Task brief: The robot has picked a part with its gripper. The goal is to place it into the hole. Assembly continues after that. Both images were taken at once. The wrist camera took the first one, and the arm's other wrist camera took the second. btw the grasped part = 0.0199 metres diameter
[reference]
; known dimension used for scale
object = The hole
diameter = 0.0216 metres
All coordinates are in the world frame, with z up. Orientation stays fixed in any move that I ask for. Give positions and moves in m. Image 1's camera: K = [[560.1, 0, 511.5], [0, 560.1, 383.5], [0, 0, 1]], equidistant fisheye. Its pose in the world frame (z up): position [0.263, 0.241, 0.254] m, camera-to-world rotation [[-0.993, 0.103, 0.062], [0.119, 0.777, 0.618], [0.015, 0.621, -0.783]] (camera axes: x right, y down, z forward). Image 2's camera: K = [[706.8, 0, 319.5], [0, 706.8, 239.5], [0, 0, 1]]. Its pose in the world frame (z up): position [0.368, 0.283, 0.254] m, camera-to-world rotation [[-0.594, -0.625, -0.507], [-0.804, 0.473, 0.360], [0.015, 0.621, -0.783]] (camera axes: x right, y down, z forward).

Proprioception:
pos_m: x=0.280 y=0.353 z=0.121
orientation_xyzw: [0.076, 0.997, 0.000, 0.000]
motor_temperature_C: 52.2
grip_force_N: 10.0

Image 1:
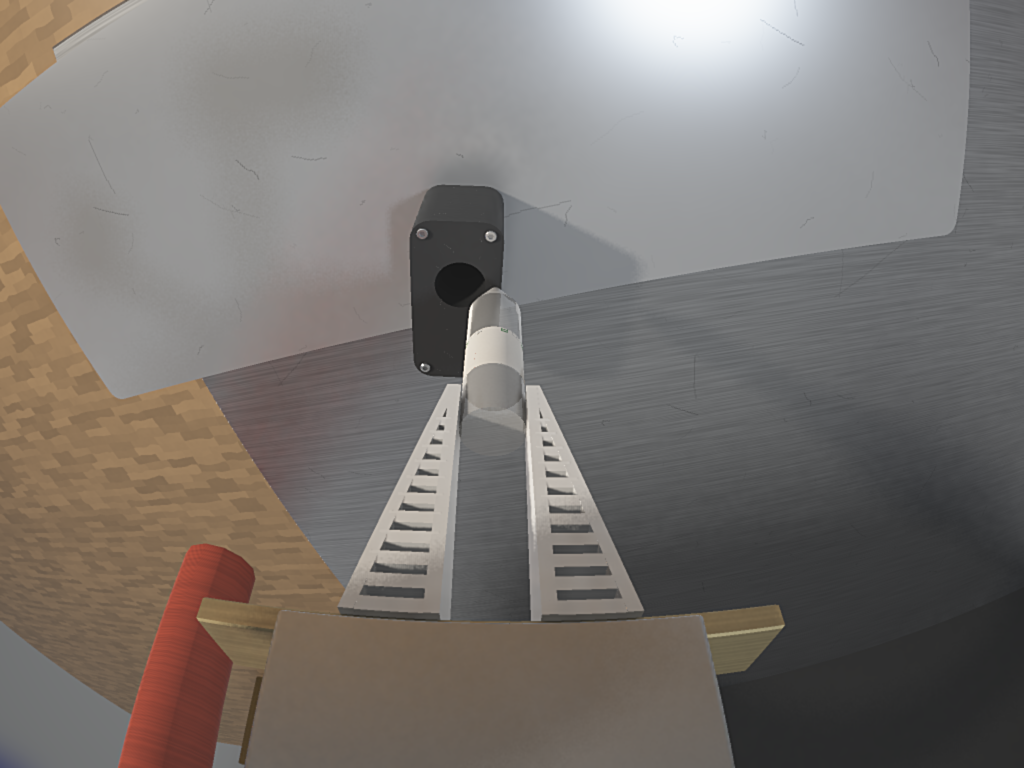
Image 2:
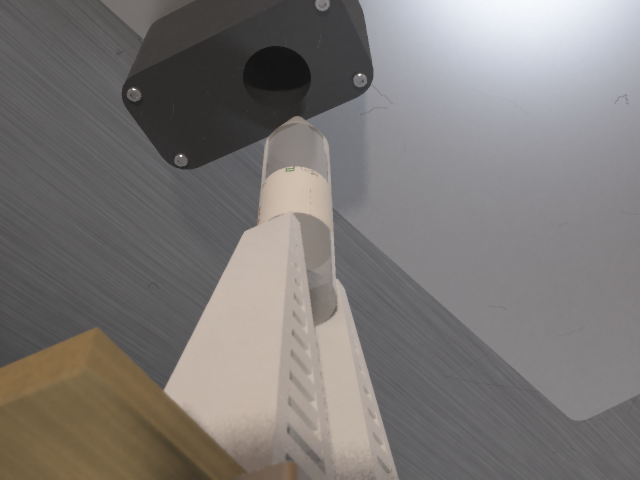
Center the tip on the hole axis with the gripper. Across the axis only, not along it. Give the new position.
x=0.295 y=0.350 z=0.121
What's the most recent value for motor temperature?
52.2 C
